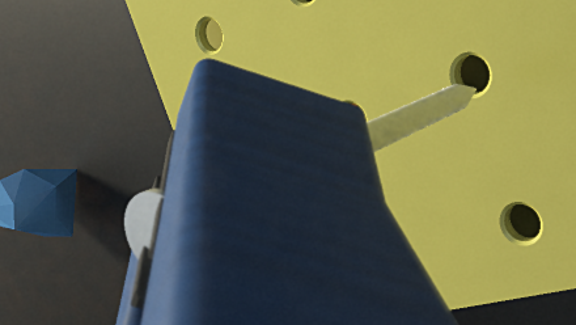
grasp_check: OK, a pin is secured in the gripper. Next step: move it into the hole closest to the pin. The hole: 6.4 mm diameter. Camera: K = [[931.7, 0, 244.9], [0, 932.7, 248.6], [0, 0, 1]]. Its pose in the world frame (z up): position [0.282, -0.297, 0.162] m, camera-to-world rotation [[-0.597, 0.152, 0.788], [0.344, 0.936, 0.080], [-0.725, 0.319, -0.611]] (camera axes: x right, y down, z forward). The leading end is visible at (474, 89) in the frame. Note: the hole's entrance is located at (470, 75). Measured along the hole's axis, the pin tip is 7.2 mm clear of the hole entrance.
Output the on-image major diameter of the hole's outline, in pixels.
40 px
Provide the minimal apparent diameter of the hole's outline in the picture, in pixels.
35 px
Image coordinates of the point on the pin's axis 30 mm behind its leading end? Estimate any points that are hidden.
(377, 134)
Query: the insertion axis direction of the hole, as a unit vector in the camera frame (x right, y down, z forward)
[0.65, -0.30, 0.70]
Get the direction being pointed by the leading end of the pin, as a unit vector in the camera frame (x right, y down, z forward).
[0.61, -0.32, 0.73]
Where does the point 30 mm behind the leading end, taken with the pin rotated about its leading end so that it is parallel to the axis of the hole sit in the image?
(367, 129)
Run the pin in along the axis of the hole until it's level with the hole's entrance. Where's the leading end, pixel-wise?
(495, 81)
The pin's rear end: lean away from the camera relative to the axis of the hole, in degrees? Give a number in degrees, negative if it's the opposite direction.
-2
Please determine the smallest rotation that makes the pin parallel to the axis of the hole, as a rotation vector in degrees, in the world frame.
[2, 2, 0]
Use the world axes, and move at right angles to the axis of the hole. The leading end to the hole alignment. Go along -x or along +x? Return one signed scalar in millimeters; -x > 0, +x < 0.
-3.9
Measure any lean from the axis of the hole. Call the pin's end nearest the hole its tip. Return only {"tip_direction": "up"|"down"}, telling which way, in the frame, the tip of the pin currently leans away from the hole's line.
{"tip_direction": "up"}
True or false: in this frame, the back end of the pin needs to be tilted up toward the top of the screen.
True
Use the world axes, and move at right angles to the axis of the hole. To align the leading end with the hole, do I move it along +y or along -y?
-y
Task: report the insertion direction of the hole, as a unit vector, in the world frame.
[0.12, 0.00, -0.99]
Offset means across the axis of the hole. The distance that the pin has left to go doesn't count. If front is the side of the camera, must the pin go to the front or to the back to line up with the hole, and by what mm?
To the back, 3.9 mm.
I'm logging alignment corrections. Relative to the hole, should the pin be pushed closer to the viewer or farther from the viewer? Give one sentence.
It should be pushed farther from the viewer.
